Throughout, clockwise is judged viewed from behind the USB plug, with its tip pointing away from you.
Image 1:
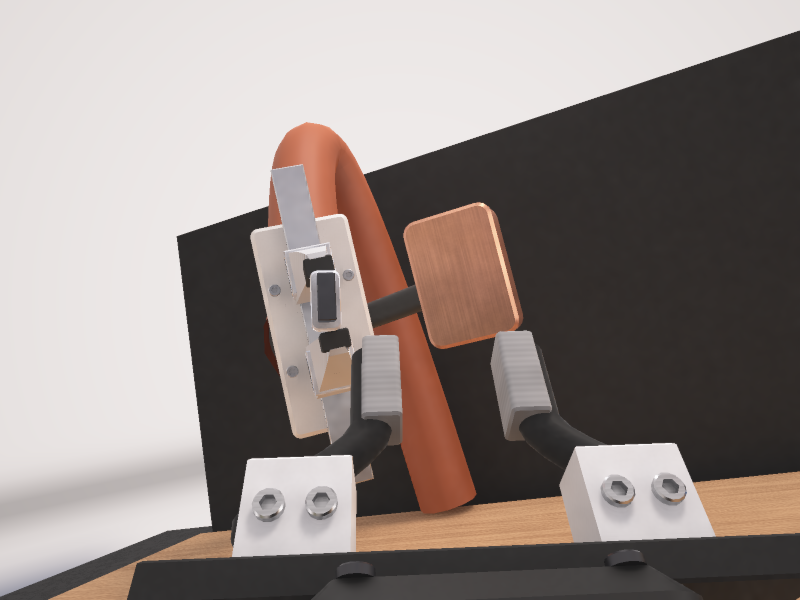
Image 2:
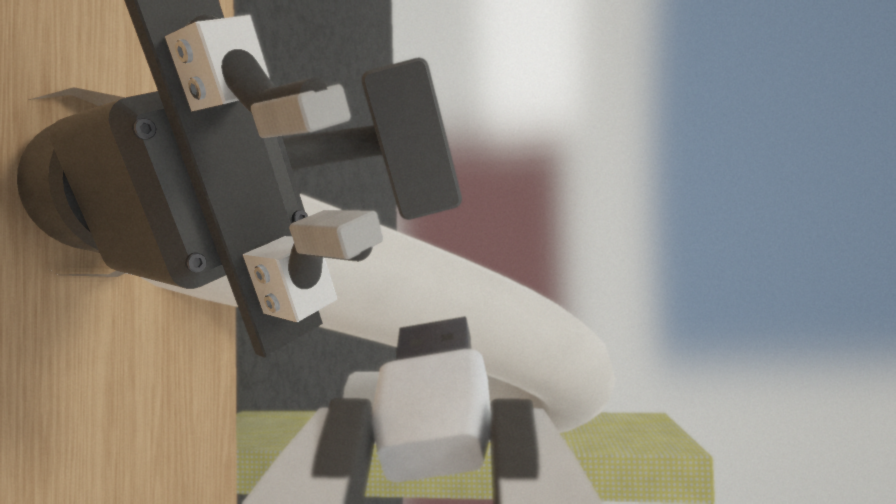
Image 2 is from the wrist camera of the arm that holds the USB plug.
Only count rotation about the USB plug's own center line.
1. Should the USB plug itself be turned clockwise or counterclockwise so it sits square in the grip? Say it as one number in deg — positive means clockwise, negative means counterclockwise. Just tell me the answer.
10
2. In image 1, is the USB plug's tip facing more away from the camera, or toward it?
toward
